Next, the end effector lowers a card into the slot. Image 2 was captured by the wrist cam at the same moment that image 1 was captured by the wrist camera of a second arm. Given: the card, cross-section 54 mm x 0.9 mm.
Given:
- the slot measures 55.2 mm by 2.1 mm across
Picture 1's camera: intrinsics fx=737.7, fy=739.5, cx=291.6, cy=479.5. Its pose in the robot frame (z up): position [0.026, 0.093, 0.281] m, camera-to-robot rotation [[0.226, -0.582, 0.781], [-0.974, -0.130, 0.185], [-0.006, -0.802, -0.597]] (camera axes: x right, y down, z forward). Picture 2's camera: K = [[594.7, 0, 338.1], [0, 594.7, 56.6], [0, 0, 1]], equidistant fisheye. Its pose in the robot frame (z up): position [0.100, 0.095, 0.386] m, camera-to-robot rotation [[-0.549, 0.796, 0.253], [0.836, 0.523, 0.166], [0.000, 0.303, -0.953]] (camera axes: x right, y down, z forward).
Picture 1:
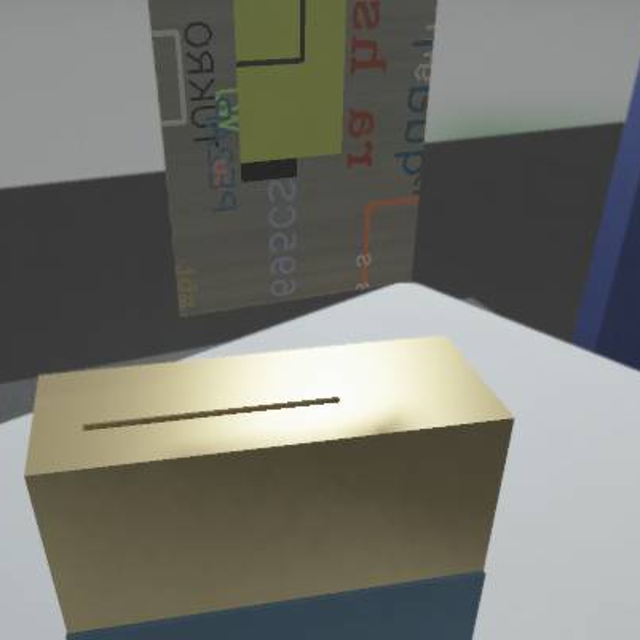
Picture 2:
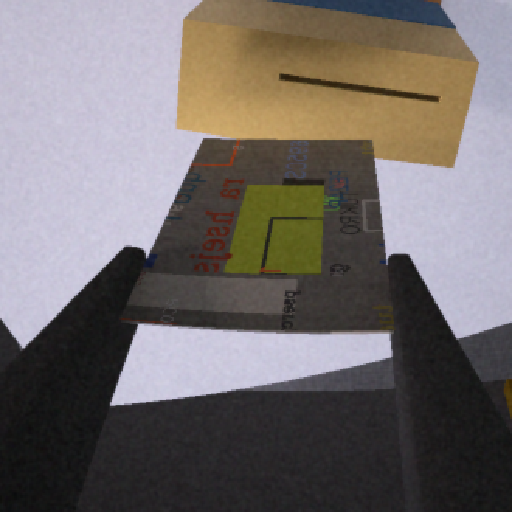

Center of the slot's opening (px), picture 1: (214, 413)
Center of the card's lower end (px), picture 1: (300, 297)
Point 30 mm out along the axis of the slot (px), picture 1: (203, 278)
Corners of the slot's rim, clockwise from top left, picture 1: (84, 424), (336, 397), (338, 402), (84, 430)
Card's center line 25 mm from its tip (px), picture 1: (300, 179)
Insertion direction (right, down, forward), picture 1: [0.01, 0.80, 0.60]
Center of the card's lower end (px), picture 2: (287, 140)
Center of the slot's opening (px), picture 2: (360, 88)
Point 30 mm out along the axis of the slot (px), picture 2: (364, 124)
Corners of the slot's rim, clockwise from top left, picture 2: (281, 74), (439, 96), (438, 102), (280, 79)
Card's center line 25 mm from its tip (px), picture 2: (279, 178)
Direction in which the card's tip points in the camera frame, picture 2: [0.00, -0.30, 0.95]
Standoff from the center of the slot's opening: 18 mm
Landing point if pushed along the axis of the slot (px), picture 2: (291, 117)
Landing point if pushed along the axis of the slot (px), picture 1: (300, 372)
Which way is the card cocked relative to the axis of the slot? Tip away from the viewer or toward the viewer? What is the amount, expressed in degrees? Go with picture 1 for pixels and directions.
0 degrees
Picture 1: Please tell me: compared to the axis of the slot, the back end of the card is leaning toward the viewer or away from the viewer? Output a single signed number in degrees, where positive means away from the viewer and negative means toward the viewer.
0
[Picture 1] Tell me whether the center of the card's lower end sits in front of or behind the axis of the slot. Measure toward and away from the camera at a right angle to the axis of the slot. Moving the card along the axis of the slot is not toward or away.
Behind
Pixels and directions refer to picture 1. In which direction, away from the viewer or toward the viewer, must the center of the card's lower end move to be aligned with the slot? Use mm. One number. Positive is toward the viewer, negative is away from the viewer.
17
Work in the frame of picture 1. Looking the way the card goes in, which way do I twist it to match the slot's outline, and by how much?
Clockwise, 9°
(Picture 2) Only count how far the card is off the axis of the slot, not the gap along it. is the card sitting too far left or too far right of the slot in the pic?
too far left
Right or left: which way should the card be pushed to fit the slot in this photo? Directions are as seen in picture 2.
It should be pushed to the right.
